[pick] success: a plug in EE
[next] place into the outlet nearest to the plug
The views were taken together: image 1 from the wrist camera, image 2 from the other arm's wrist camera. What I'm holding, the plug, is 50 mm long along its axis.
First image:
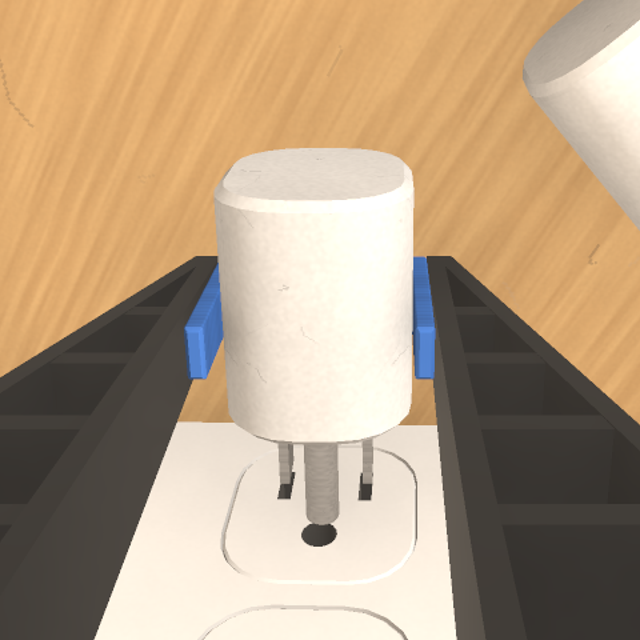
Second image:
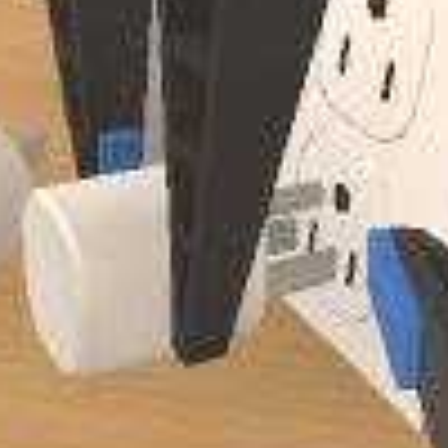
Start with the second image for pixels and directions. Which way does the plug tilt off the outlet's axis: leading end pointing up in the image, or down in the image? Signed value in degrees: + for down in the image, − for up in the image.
-3.7
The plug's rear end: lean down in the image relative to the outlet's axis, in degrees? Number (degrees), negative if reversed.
+3.7
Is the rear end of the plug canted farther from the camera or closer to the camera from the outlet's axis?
Farther
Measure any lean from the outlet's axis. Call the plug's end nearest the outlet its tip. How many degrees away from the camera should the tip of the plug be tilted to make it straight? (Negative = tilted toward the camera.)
2.6°
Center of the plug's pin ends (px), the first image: (325, 493)
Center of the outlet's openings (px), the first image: (323, 507)
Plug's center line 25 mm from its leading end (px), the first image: (321, 343)
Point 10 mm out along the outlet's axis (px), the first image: (320, 454)
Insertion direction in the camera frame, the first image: [0.01, 0.91, 0.41]
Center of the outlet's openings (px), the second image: (336, 227)
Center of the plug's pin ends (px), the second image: (317, 222)
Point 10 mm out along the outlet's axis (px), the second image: (288, 235)
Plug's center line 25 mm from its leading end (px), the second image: (191, 252)
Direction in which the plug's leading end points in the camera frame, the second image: [0.88, -0.20, 0.43]
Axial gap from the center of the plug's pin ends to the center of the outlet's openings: 3.8 mm
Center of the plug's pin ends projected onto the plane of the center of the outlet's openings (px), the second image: (335, 220)
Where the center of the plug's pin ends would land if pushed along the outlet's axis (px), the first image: (326, 512)
